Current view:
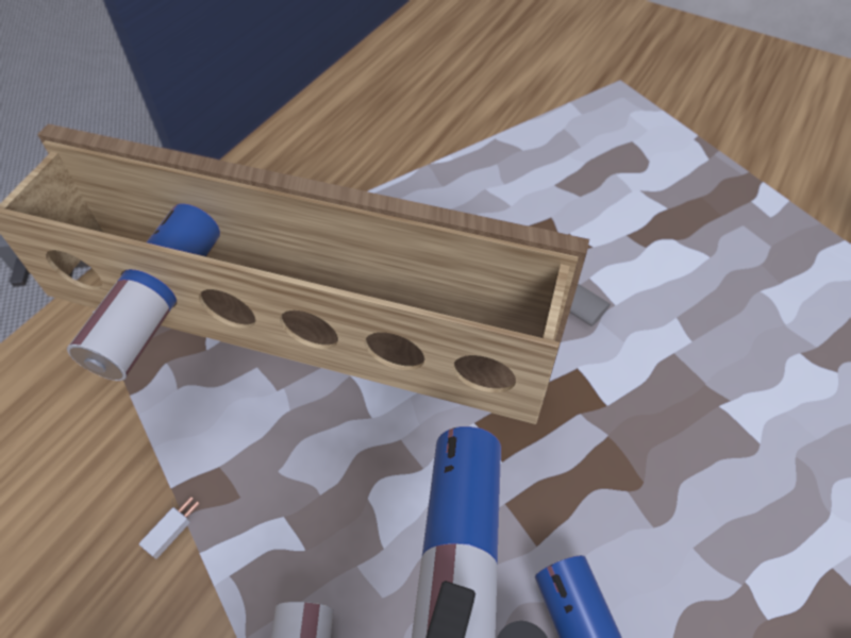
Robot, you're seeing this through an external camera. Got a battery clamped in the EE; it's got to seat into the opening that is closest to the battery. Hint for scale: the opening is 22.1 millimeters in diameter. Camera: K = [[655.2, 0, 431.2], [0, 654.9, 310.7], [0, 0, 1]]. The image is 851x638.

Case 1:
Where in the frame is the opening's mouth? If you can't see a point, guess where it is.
[484, 374]

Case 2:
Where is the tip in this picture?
[468, 446]

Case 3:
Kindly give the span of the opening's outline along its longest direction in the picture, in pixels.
65

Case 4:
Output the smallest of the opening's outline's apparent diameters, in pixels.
34

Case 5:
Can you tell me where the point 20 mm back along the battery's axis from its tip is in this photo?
[464, 500]

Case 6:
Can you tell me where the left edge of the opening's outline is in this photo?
[452, 365]

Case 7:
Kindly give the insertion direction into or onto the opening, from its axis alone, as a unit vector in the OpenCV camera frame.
[0.28, -0.77, 0.57]

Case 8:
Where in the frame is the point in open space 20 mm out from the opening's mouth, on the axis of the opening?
[469, 425]

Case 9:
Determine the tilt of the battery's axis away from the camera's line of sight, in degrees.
52

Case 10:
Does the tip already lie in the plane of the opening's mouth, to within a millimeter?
No

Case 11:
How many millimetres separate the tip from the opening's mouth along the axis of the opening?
25.3 mm

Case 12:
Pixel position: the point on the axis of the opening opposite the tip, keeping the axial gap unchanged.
[465, 440]

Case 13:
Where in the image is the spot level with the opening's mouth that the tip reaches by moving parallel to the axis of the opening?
[486, 381]

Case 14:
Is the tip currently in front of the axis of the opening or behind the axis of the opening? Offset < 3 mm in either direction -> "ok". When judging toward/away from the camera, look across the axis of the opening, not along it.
Behind

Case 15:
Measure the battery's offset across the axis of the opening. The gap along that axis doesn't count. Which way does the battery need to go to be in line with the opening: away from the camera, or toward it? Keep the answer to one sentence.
It needs to go toward the camera.

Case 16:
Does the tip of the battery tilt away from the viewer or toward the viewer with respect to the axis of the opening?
Away

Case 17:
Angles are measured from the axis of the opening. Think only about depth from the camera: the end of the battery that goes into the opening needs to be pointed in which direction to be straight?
Toward the camera
